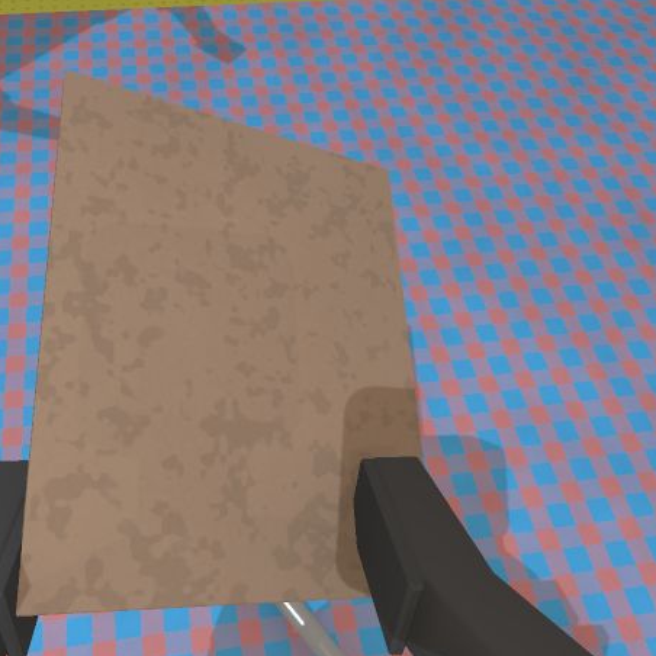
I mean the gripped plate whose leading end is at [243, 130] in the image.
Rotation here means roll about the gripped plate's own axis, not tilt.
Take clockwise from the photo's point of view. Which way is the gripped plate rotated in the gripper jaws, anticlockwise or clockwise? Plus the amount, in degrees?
clockwise, 21°
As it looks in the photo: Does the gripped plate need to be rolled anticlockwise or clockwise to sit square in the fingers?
anticlockwise
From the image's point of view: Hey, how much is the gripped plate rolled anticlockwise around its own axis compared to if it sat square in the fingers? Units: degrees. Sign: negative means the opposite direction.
-21
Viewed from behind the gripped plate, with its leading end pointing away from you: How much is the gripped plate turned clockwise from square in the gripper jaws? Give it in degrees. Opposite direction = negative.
21
